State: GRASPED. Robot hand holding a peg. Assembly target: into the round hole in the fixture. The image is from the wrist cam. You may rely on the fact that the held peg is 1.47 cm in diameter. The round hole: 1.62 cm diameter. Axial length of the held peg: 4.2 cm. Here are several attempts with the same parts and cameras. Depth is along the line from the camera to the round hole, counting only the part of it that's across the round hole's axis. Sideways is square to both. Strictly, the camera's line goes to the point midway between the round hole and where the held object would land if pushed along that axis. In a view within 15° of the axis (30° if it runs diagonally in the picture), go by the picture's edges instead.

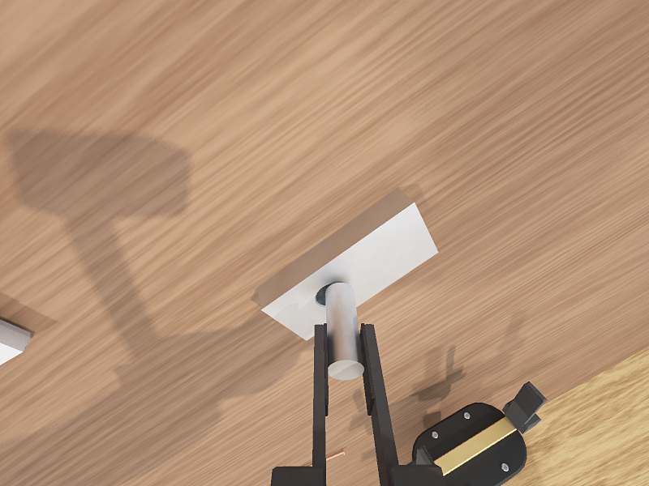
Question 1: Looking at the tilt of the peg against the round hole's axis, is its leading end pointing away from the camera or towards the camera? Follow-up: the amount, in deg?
Away, 6°
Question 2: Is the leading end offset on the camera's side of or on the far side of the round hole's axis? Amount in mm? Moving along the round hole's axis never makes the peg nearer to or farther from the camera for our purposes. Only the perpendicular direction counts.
Camera's side, 2 mm
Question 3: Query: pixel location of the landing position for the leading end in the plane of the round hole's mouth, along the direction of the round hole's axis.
(338, 289)

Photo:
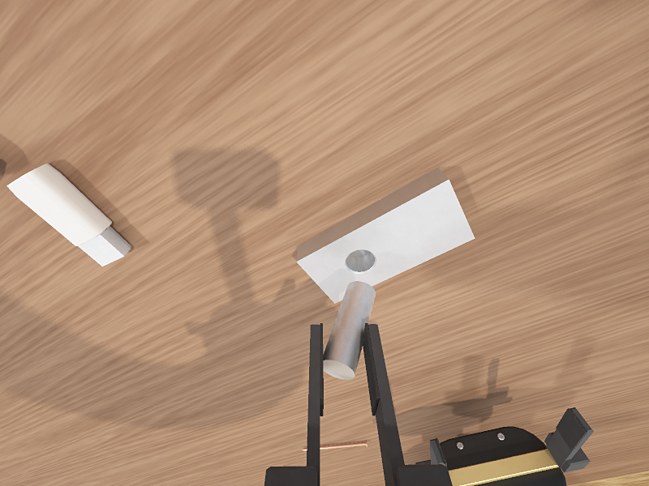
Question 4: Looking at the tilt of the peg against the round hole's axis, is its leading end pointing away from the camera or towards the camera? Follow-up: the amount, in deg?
Towards, 3°
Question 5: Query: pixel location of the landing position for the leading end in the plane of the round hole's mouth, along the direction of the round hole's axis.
(356, 262)

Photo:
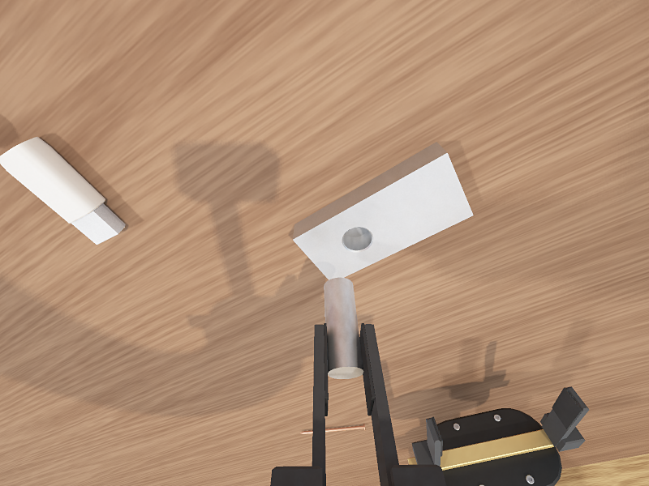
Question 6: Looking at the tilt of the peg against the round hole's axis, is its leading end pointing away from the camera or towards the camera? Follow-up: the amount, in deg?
Towards, 11°
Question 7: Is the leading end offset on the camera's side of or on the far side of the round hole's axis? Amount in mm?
Far side, 6 mm
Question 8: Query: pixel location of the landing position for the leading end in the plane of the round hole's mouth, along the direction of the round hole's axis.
(335, 251)

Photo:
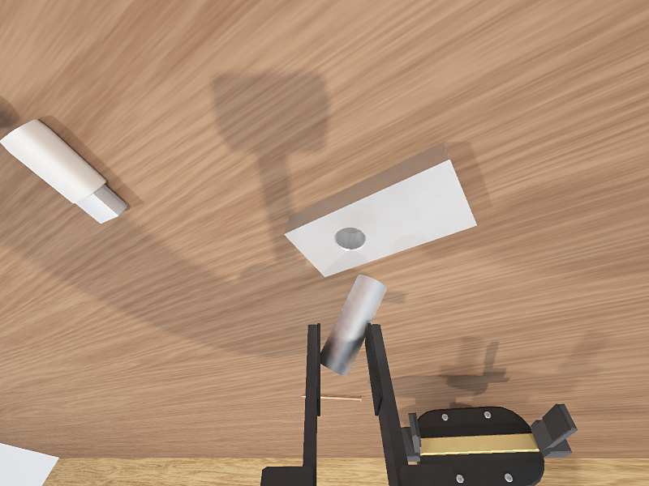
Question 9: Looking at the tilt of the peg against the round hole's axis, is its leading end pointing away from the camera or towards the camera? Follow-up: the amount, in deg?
Towards, 24°
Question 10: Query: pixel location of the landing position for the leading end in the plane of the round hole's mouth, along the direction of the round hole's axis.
(372, 241)

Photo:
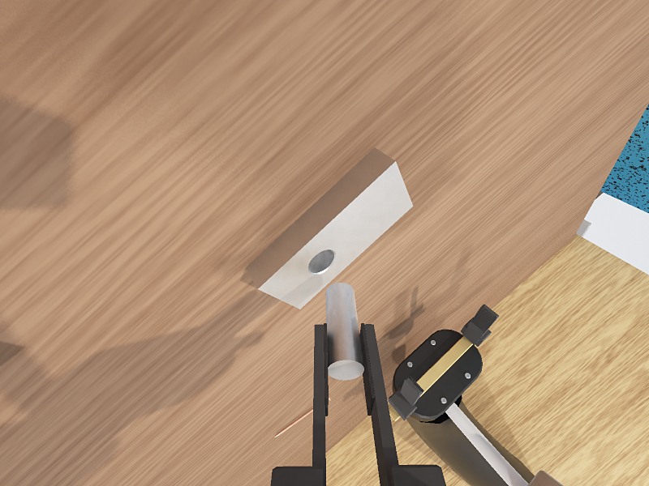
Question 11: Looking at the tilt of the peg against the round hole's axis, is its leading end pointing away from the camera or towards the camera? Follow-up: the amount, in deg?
Away, 22°
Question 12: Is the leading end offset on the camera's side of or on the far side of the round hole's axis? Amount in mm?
Far side, 6 mm
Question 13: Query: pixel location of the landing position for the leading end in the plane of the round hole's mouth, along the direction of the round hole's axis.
(322, 270)

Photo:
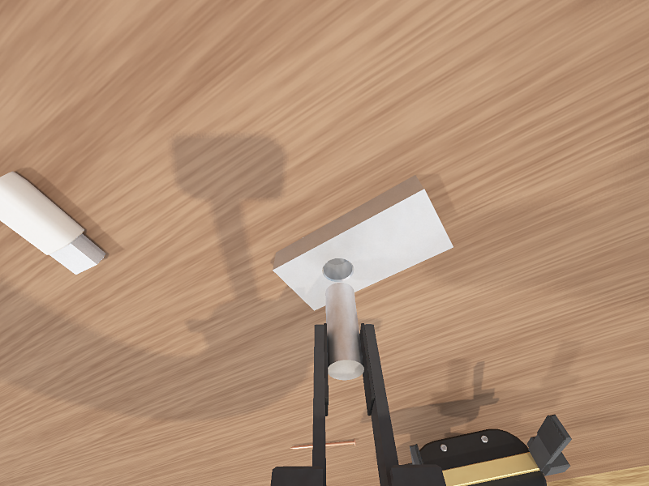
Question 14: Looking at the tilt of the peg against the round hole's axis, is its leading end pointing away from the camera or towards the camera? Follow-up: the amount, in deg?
0°
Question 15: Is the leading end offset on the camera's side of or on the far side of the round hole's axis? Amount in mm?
0 mm
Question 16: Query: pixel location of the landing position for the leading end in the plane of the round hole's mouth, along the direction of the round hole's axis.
(338, 270)

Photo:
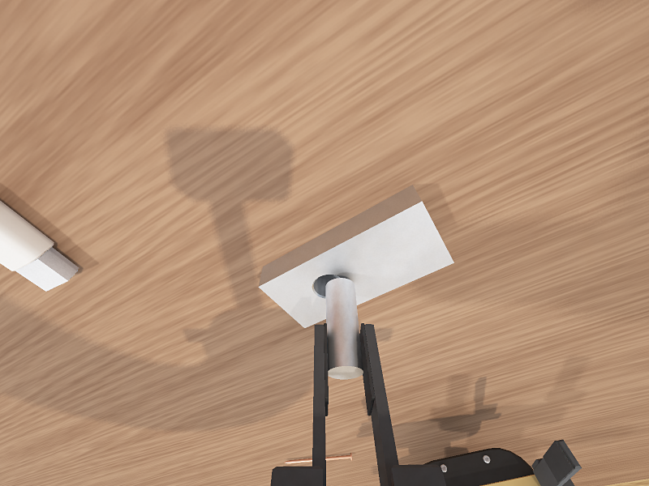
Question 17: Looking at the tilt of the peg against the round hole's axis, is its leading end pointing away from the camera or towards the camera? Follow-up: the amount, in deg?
Towards, 10°
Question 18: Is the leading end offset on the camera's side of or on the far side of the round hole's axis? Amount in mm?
Camera's side, 3 mm
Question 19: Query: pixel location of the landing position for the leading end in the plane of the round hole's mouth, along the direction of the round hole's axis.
(339, 282)

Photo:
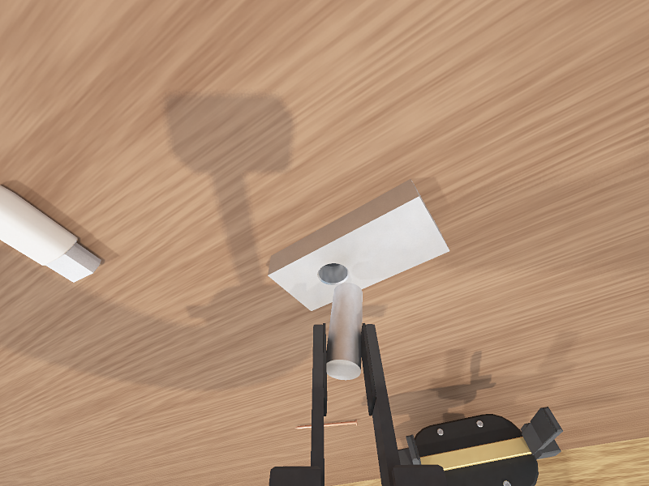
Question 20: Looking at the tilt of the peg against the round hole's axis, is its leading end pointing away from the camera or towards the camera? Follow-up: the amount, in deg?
Away, 5°
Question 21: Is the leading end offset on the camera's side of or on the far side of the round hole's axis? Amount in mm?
Camera's side, 2 mm
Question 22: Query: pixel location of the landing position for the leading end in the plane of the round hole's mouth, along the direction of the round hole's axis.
(346, 271)
